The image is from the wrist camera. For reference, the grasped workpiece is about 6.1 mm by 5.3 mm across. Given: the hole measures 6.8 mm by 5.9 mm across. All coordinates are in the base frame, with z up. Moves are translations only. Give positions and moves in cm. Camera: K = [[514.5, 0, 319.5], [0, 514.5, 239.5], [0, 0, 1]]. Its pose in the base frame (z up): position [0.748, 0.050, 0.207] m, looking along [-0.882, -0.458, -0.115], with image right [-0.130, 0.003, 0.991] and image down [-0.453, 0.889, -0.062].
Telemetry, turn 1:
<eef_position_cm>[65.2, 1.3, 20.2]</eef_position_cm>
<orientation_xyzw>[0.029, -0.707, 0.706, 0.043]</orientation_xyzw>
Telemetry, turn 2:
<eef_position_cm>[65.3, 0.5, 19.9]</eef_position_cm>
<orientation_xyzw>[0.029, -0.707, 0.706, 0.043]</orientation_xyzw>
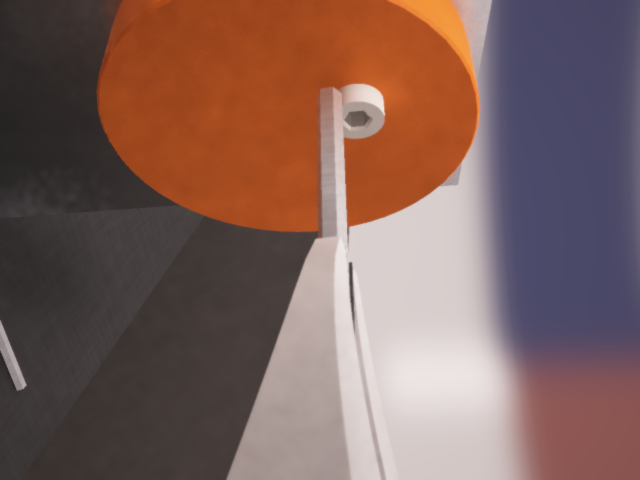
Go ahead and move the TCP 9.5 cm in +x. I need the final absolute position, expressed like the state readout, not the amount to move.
[74.8, 0.5, 19.9]

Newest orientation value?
[0.029, -0.707, 0.706, 0.043]

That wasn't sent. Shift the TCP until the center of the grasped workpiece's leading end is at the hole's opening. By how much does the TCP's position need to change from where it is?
[-1.3, -0.2, 0.6]

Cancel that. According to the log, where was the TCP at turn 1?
[65.2, 1.3, 20.2]
